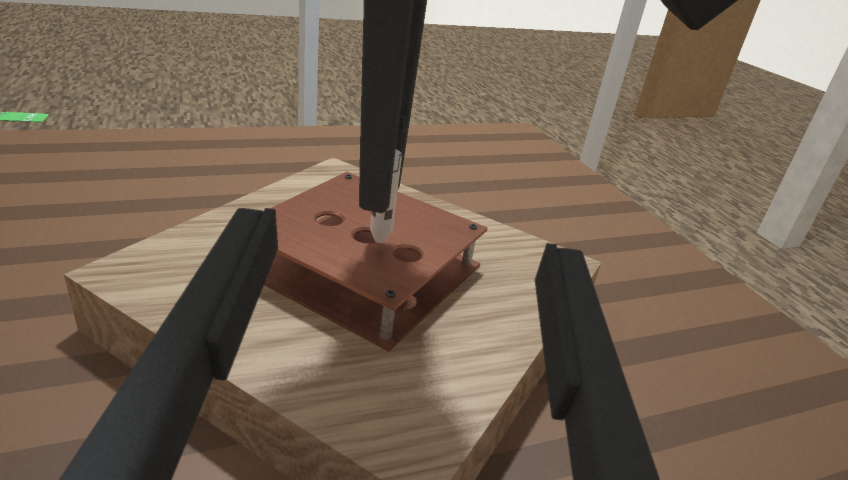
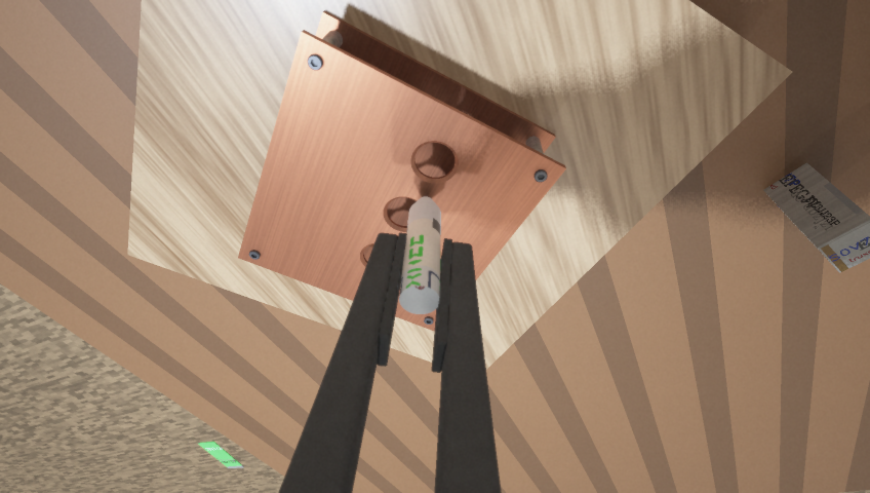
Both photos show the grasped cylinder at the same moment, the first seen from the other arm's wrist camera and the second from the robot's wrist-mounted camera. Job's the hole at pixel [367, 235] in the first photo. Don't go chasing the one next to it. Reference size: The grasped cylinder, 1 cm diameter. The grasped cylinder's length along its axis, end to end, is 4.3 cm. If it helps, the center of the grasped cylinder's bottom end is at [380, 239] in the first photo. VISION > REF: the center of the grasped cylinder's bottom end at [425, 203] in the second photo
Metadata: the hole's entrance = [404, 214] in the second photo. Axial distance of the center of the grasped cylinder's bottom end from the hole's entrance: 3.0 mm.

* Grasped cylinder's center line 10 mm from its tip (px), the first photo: [382, 221]
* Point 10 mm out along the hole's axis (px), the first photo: [368, 216]
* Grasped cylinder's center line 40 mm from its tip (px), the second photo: [420, 292]
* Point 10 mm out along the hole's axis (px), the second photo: [401, 233]
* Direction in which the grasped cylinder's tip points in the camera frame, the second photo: [0.02, -0.63, 0.78]
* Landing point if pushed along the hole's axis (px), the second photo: [426, 198]
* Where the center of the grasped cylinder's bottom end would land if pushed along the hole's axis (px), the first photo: [379, 245]

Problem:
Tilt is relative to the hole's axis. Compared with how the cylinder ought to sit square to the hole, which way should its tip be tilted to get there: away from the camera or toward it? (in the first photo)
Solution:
Toward it

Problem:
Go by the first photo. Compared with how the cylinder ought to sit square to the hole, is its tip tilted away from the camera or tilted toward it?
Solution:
Away from the camera

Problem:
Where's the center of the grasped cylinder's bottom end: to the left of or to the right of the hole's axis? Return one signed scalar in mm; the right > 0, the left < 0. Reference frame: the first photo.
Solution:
6.1

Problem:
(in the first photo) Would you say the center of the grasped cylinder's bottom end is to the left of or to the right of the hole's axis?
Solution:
Right

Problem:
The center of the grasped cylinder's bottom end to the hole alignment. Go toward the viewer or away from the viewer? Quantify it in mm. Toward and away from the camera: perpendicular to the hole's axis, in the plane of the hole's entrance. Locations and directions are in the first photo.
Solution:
Away, 8.2 mm

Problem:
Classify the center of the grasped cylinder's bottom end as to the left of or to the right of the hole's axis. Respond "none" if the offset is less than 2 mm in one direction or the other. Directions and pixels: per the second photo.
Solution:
Right

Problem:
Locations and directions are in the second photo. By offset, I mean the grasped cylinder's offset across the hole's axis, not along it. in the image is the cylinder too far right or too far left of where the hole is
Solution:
too far right

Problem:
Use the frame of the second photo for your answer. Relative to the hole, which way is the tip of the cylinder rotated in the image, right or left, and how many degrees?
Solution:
Left, 2 degrees

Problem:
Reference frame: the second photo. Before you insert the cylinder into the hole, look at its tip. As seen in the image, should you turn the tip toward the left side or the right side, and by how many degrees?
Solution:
The right side, 2 degrees
